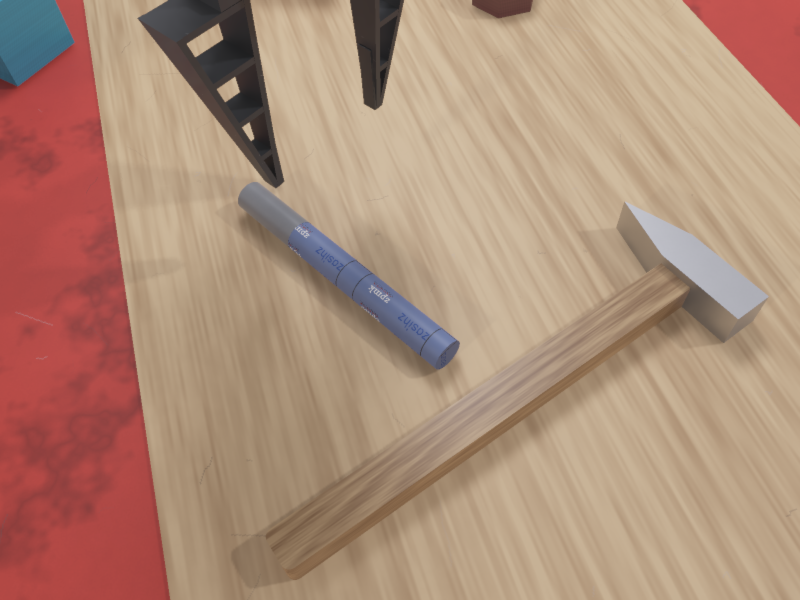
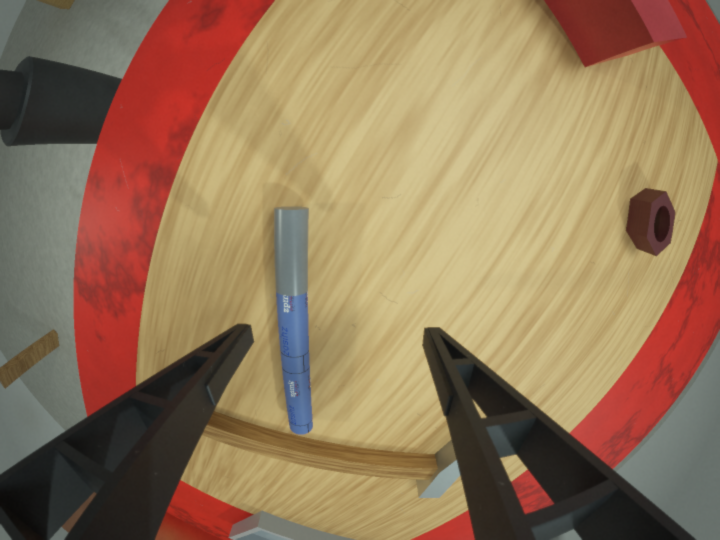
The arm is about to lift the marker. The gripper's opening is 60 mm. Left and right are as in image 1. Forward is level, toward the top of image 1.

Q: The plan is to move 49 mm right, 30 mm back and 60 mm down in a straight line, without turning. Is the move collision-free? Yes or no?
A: No
